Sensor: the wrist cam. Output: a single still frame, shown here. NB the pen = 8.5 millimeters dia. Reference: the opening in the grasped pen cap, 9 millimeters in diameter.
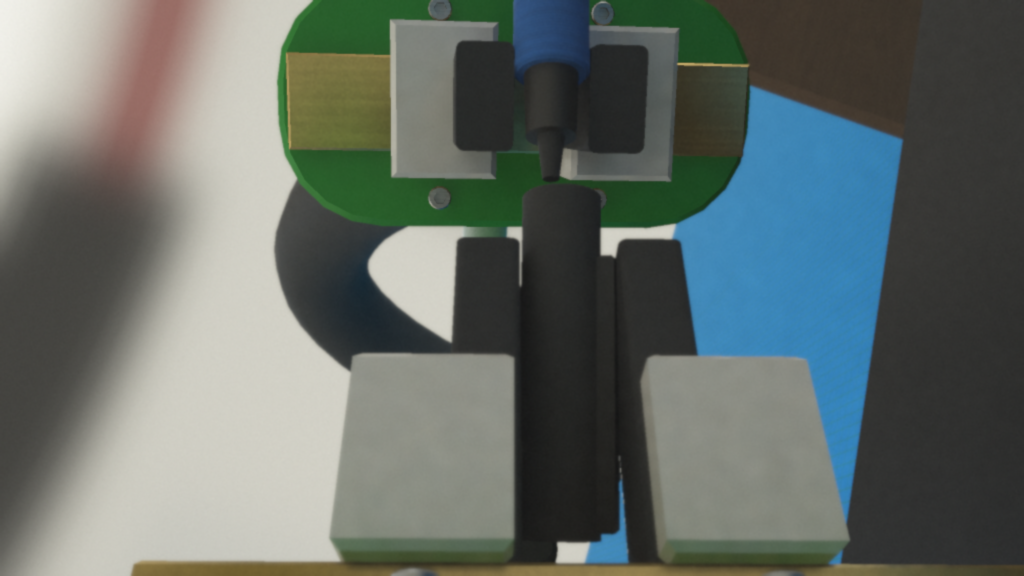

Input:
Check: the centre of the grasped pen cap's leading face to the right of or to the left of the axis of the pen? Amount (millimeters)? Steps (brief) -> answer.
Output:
Leading end at (561, 196), pen at (550, 179)
Gap along the axis ≈ 2.7 mm
Pushed straight on, it lands at (561, 179)
Its miss has a component of 10.9 px to the right
Scale that way ≈ 6.75 px/mm
Offset = 10.9 / 6.75 = 1.6 mm
Final answer: Right, 1.6 mm

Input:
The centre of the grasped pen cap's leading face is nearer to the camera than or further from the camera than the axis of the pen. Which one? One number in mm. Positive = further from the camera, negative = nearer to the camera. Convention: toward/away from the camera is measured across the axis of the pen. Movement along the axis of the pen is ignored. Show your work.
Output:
Leading end at (561, 196), pen at (550, 179)
Gap along the axis ≈ 2.7 mm
Pushed straight on, it lands at (561, 179)
Its miss has a component of 0.5 px further from the camera
Scale that way ≈ 2.45 px/mm
Offset = 0.5 / 2.45 = 0.2 mm
Final answer: 0.2

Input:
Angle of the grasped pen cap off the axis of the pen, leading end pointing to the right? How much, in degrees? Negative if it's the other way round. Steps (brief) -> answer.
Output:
Leading end at (561, 196)
30 mm back along its center line: (559, 400)
If it were straight, that would be at (561, 400)
The difference has a component of 2.2 px to the left
At about 7.2 px/mm, that's 2.2 / 7.2 = 0.3 mm
Its tail end leans asin(0.3 / 30) = 1° that way, so its leading end points to the right
Final answer: 1
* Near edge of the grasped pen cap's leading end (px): (562, 182)
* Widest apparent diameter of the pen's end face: 17 px
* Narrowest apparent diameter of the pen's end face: 6 px
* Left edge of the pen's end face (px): (542, 179)
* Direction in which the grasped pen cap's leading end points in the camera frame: [0.02, -0.97, 0.24]
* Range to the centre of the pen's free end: 12.4 cm
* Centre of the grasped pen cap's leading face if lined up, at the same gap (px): (550, 196)
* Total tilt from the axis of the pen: 1°
